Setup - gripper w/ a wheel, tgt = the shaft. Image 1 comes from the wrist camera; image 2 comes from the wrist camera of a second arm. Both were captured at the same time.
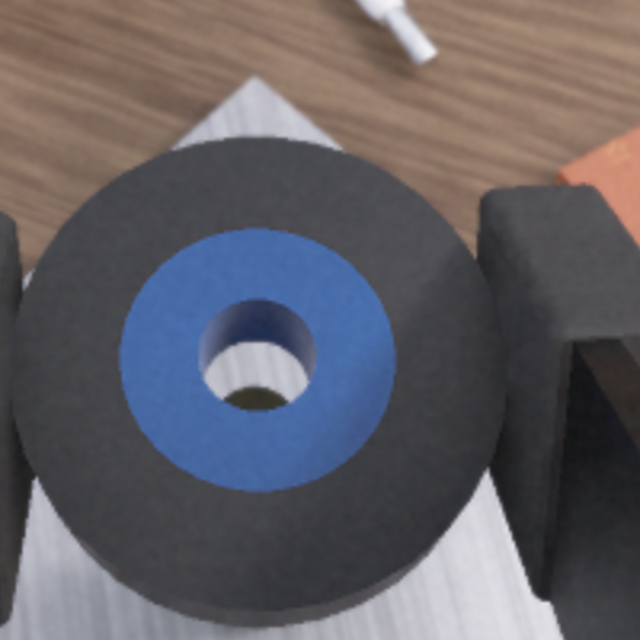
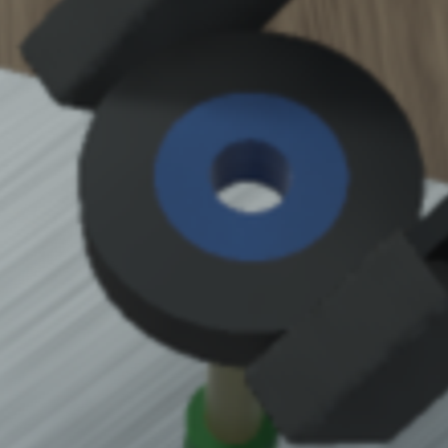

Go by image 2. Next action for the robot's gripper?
It's lined up and straight, so push it straight on.
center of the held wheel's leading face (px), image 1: (255, 392)
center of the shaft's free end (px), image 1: (254, 428)
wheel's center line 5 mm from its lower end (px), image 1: (256, 374)
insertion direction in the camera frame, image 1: [0.04, 0.42, 0.90]
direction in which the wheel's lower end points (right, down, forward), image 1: [0.02, 0.42, 0.91]
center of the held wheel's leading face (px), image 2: (248, 218)
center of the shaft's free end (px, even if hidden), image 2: (245, 259)
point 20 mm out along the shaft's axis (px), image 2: (252, 179)
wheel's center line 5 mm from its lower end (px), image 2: (249, 196)
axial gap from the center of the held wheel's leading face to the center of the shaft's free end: 10.4 mm
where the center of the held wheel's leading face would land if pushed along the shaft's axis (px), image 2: (244, 258)
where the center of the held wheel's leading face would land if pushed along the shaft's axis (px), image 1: (256, 427)
